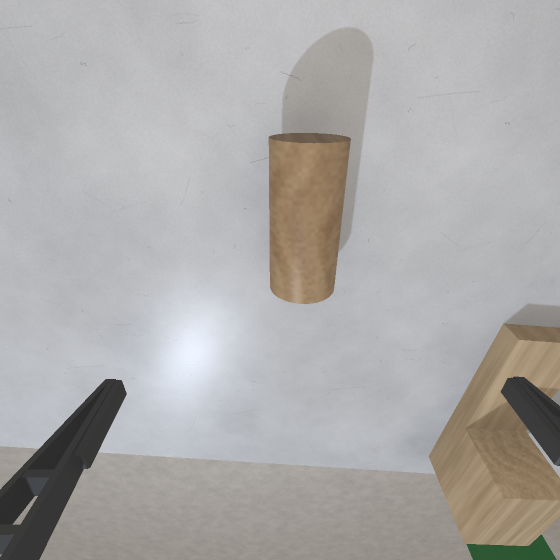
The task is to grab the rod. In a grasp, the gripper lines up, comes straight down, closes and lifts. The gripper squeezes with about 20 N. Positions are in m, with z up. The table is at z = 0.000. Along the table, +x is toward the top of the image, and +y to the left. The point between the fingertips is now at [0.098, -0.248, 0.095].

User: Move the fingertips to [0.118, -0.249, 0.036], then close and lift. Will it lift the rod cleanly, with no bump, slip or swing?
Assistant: No

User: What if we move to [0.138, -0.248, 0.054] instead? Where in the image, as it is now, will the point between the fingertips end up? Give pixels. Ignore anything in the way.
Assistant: [308, 205]

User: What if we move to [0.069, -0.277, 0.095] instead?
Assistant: [397, 446]

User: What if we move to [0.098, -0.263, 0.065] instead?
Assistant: [347, 320]
